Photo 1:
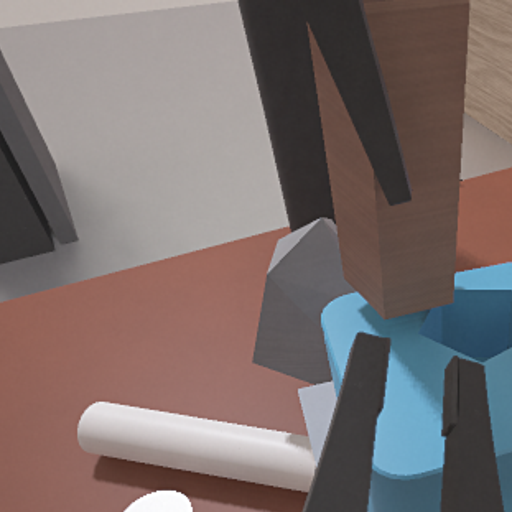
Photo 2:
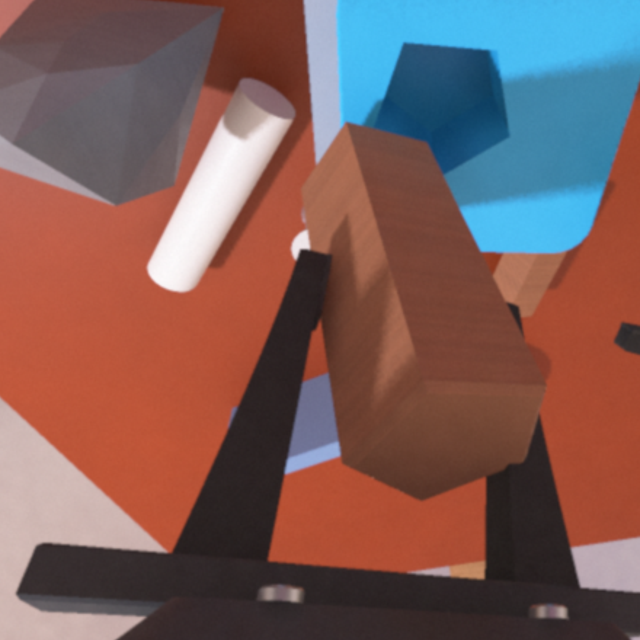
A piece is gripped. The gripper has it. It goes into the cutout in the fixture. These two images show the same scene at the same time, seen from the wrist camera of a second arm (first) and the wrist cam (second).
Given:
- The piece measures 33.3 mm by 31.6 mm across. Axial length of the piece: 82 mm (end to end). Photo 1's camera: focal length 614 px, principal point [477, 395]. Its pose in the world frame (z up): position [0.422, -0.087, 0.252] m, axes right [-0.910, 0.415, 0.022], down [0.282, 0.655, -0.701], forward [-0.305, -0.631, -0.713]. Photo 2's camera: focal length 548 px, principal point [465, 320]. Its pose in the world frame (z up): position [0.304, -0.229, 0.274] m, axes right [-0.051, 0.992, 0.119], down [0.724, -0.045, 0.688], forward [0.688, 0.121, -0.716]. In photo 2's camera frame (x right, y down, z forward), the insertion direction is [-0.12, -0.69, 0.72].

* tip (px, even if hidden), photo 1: [403, 280]
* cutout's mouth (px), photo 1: [478, 320]
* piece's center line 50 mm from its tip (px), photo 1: [398, 123]
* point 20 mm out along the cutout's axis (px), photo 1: [480, 261]
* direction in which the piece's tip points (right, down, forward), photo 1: [-0.07, 0.58, 0.81]
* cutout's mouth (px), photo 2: [445, 110]
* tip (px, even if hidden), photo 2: [370, 180]
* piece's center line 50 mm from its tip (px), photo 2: [412, 312]
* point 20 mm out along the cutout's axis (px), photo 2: [453, 147]
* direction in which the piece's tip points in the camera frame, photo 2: [-0.28, -0.69, 0.67]
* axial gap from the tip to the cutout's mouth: 5.6 mm
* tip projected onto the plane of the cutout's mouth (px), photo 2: [371, 169]
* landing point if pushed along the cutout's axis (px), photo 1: [405, 296]

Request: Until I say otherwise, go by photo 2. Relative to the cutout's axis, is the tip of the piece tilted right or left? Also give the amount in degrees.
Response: left, 9 degrees

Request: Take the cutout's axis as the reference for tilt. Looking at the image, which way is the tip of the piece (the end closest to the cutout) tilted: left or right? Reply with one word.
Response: left

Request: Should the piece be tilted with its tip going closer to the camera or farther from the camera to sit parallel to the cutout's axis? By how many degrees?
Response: farther, 2 degrees

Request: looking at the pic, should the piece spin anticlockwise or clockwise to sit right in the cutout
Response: anticlockwise

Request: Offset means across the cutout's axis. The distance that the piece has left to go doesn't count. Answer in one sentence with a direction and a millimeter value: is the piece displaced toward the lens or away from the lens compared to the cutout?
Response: It is displaced 14.6 mm away from the lens.

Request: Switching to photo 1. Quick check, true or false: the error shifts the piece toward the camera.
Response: False

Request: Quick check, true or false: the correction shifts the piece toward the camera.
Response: True
